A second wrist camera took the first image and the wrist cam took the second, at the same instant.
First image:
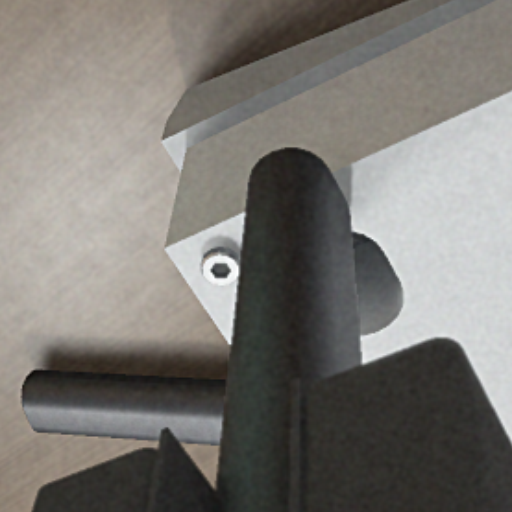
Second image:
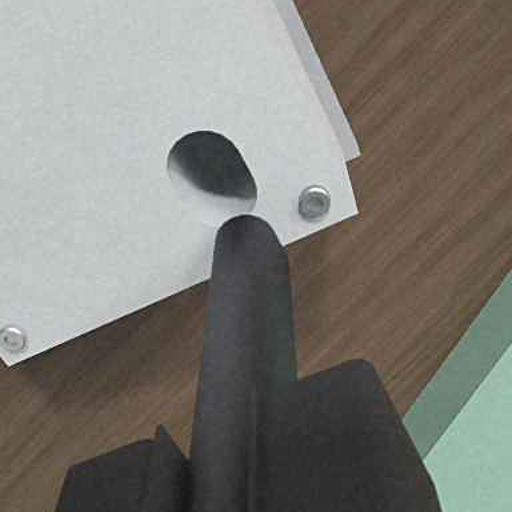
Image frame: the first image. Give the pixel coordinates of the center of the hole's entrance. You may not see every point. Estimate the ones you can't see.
(349, 285)
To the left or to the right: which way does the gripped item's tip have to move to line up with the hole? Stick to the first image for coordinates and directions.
right
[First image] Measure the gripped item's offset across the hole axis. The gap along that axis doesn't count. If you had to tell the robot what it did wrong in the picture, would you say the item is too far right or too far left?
I'd say it's too far left.
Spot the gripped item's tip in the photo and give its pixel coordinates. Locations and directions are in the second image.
(252, 252)
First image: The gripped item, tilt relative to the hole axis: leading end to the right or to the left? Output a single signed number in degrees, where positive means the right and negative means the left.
0.6
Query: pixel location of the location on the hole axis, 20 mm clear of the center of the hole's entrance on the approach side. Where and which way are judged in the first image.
(357, 380)
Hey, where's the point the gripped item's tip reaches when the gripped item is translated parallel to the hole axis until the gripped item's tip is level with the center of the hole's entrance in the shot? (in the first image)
(299, 198)
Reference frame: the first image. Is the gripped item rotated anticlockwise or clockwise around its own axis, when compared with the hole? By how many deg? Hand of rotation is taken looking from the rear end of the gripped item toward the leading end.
0.5 degrees clockwise
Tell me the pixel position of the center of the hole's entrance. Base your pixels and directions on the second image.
(212, 180)
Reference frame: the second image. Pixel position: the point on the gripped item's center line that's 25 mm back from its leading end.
(250, 334)
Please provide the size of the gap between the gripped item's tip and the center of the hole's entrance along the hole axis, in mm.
0.2
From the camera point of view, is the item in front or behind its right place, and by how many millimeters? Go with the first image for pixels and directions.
In front, 13.6 mm
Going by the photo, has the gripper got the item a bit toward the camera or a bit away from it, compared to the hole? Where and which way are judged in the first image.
A bit toward the camera, 13.6 mm.
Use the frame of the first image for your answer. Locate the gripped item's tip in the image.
(299, 198)
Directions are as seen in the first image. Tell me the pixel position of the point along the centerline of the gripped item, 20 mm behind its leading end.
(298, 287)
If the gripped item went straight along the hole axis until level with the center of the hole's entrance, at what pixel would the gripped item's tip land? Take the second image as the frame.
(252, 251)
